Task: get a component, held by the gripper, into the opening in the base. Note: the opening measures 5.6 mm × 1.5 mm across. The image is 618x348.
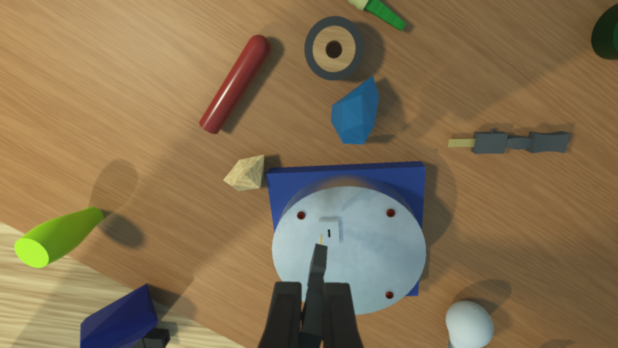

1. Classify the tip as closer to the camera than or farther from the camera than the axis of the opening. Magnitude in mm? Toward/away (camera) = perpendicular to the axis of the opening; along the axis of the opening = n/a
4.7 mm closer
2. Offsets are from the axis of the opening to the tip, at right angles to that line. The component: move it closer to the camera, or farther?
Farther
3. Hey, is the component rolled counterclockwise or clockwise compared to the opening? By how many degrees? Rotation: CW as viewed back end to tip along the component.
Unclear from this view: somewhere between 22° clockwise and 11° counterclockwise. A closer look or another angle would help.
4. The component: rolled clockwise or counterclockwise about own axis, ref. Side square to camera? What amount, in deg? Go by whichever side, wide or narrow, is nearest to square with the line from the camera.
Hard to tell from this view: probably between 21° clockwise and 12° counterclockwise. A closer look or another angle would help.
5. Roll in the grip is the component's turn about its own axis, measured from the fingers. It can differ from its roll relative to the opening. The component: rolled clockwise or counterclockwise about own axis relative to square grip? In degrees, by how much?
Unclear from this view: somewhere between 22° clockwise and 11° counterclockwise. A closer look or another angle would help.
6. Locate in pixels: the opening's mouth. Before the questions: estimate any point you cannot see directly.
[329, 233]
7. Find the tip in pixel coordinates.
[320, 237]
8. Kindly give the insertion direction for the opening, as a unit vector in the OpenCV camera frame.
[0.09, -0.35, 0.93]
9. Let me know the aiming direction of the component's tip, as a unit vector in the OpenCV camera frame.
[0.09, -0.35, 0.93]
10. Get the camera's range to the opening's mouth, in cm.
17.5 cm
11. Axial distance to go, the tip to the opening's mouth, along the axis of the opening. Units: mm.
12.2 mm
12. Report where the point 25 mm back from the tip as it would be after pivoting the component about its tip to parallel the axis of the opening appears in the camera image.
[317, 267]
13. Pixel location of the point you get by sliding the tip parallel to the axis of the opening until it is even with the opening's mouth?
[322, 225]
